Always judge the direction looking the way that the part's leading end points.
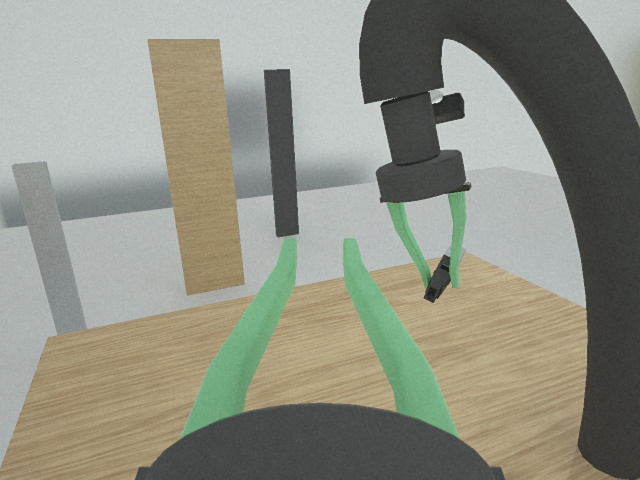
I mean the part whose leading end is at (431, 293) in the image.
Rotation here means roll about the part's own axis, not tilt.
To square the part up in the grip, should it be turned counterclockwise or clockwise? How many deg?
30° clockwise
